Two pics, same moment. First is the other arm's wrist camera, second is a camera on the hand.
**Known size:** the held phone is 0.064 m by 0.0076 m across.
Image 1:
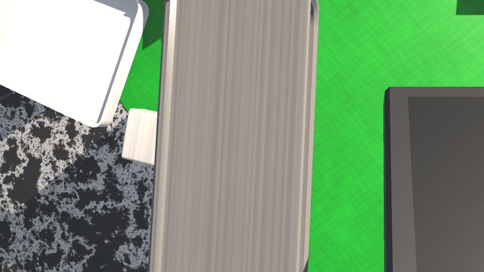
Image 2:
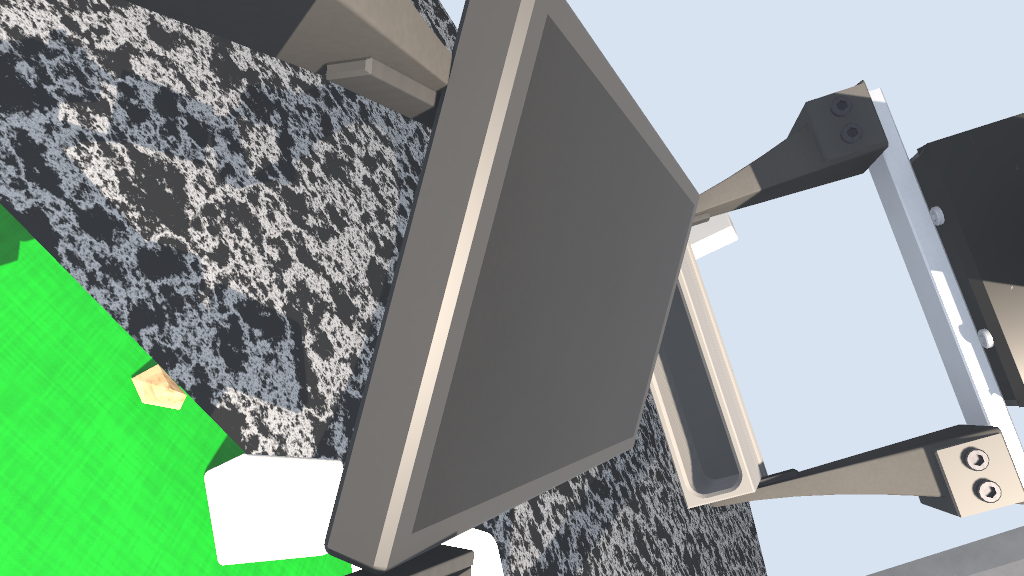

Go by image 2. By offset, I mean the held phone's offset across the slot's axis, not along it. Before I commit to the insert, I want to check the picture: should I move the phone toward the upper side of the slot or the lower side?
Move it toward the lower side in the picture.

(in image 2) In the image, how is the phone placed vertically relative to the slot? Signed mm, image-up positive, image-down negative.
+10.1 mm

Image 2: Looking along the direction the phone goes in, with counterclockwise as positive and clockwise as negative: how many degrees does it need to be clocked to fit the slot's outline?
33°

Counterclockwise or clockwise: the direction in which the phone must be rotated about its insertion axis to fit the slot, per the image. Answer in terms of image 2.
counterclockwise

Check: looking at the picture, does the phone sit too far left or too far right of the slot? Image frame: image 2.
Too far left

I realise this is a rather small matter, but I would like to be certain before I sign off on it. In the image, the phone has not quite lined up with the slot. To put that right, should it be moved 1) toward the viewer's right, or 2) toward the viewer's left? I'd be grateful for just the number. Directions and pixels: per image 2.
1

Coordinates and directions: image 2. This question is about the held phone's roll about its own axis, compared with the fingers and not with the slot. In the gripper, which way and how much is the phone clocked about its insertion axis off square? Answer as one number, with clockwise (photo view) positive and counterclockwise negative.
12°

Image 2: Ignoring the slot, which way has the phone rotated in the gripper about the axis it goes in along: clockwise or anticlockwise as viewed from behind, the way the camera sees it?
clockwise
